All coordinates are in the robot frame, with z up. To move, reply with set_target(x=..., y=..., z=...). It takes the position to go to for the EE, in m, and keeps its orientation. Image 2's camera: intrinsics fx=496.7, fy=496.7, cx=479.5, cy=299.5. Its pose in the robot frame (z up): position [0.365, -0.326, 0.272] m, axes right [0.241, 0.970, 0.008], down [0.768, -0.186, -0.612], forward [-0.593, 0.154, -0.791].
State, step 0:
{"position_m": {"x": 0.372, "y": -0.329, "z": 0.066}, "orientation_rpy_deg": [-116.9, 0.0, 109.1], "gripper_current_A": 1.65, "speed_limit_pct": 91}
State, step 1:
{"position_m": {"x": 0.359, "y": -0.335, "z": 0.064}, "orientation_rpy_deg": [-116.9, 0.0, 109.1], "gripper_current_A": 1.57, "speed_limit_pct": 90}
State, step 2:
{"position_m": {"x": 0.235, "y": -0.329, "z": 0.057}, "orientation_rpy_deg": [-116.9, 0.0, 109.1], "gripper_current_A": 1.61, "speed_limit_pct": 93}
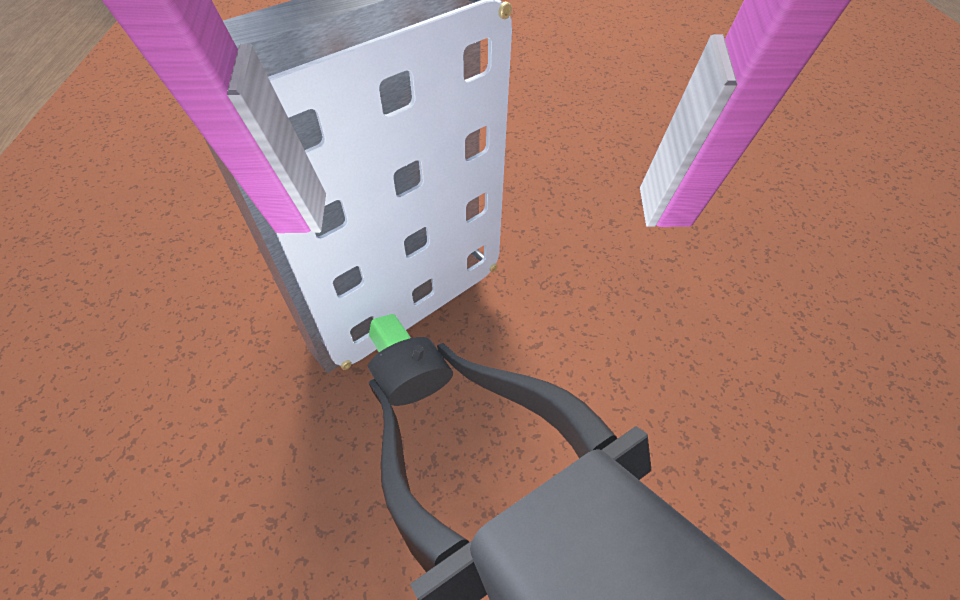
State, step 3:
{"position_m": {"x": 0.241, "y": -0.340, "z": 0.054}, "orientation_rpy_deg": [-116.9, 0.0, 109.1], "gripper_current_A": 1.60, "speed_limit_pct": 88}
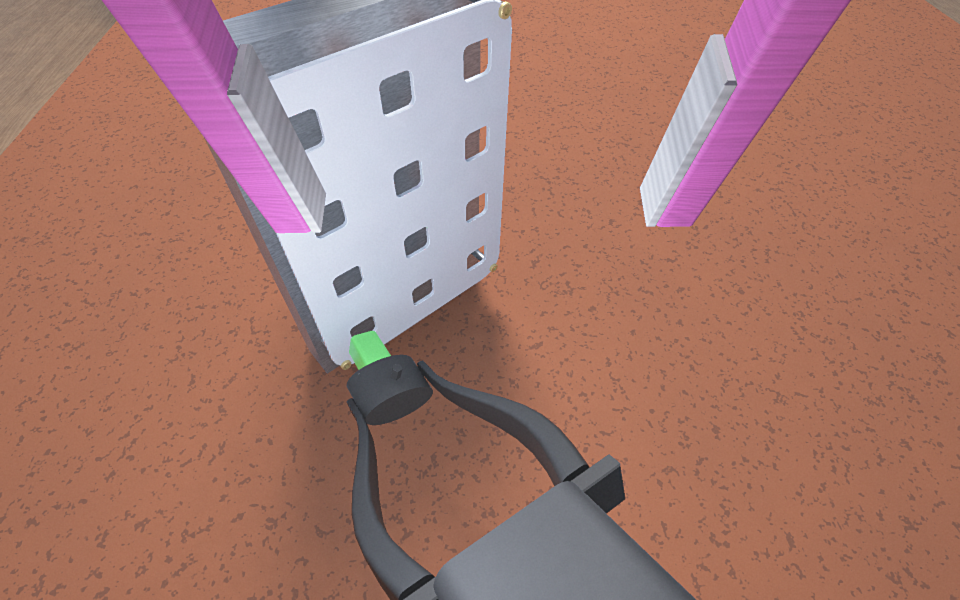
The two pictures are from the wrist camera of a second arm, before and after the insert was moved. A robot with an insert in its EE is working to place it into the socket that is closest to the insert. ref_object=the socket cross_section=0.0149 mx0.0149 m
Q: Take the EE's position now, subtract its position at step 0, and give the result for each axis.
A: {"x": -0.131, "y": -0.011, "z": -0.012}
